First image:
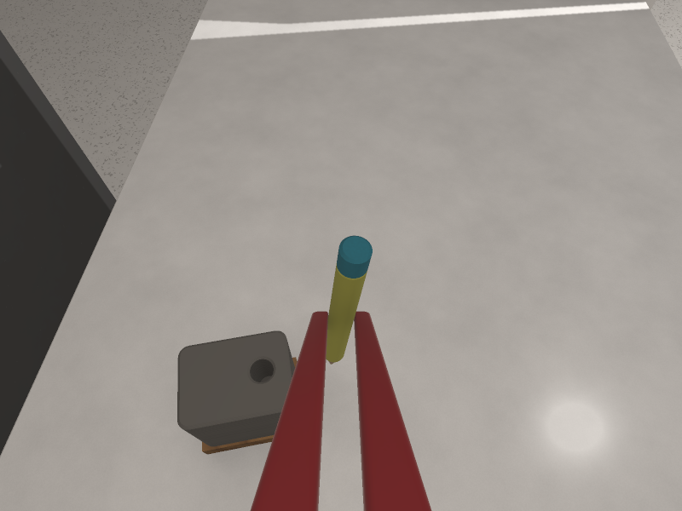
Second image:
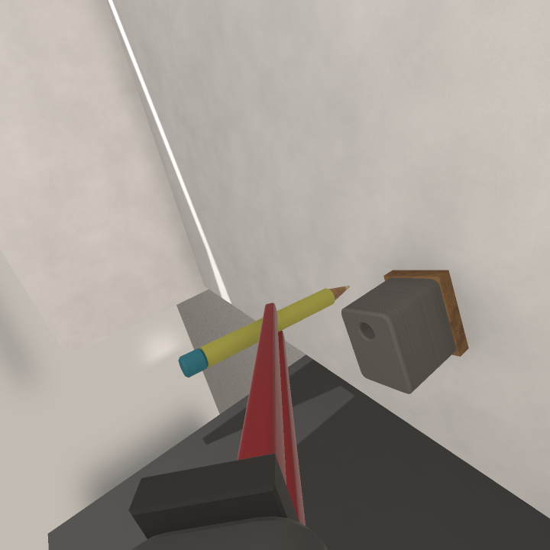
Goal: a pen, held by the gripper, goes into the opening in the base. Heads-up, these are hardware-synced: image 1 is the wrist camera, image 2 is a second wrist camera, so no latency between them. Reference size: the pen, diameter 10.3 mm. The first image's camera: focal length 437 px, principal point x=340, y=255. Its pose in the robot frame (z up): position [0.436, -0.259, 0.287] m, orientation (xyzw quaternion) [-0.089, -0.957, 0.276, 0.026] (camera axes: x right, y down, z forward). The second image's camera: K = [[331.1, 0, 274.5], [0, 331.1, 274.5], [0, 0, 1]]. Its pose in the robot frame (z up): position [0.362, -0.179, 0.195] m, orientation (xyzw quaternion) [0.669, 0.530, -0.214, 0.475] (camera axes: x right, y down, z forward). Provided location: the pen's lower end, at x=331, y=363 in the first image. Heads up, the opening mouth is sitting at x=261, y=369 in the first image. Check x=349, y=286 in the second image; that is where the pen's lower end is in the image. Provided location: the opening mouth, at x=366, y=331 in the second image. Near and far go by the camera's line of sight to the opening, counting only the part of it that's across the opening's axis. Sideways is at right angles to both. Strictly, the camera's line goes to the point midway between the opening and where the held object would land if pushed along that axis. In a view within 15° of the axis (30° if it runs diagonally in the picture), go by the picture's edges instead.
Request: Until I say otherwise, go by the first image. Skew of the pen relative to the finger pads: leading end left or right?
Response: left
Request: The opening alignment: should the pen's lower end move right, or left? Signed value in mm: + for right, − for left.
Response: -34.9
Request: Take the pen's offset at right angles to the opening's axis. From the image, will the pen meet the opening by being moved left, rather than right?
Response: Yes
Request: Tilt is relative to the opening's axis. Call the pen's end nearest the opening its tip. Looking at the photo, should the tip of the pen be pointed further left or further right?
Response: It should be pointed further right.
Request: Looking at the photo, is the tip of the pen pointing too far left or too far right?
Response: It's pointing too far left.
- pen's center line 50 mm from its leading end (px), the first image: x=339, y=324
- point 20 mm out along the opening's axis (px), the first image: x=254, y=356
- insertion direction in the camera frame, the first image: [0.00, 0.53, 0.85]
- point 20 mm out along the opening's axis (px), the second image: x=344, y=347
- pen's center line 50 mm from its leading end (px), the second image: x=284, y=318
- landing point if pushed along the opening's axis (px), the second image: x=355, y=282
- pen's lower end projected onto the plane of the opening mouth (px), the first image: x=331, y=367
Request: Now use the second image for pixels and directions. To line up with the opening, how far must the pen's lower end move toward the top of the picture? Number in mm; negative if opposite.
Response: -29.0
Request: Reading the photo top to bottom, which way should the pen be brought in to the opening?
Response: Toward the bottom
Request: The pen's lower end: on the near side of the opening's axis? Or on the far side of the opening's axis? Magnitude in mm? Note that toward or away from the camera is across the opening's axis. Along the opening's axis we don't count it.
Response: near side, 21.7 mm
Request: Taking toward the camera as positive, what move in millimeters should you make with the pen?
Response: -21.7 mm
